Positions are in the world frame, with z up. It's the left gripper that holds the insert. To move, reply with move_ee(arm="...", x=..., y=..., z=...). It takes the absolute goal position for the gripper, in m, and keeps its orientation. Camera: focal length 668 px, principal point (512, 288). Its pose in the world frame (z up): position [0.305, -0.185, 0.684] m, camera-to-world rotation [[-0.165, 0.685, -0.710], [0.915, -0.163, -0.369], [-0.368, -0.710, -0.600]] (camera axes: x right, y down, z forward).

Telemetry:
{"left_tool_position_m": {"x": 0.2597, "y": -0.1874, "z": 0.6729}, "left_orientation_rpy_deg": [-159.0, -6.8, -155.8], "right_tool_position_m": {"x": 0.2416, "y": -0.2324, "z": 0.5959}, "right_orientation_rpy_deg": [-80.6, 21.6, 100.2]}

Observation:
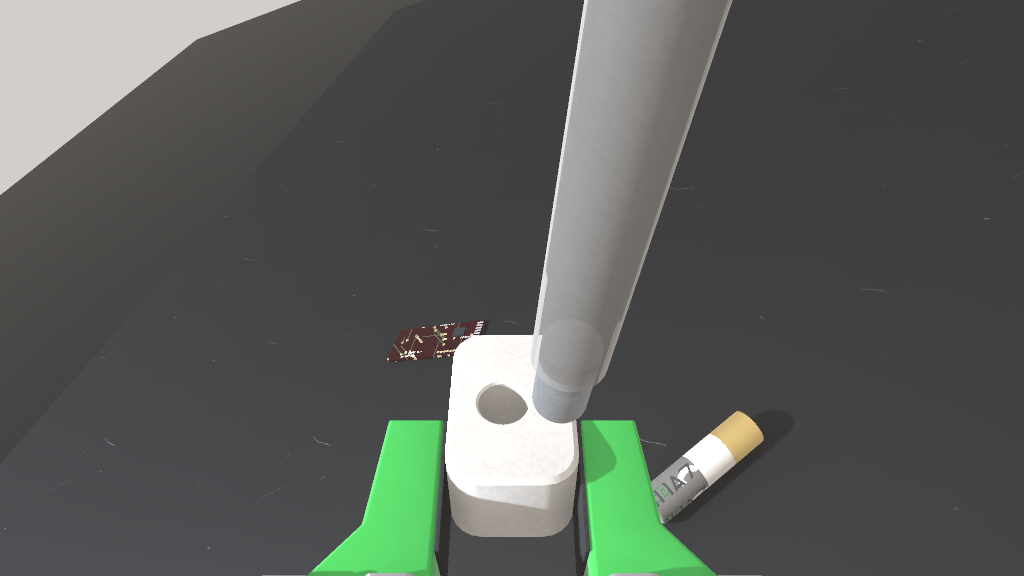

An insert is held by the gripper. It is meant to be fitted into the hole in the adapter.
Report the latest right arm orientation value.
[-80.6, 21.6, 100.2]
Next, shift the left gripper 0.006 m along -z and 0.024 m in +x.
move_ee(arm="left", x=0.2837, y=-0.1874, z=0.6669)
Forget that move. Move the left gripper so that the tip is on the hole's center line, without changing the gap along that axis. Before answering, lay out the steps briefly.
Now at {"x": 0.2597, "y": -0.1874, "z": 0.6729}
Move by {"x": -0.0090, "y": -0.0092, "z": 0.0032}
x: 0.2597 - 0.0090 = 0.2507
y: -0.1874 - 0.0092 = -0.1966
z: 0.6729 + 0.0032 = 0.6761
Answer: move_ee(arm="left", x=0.2507, y=-0.1966, z=0.6761)
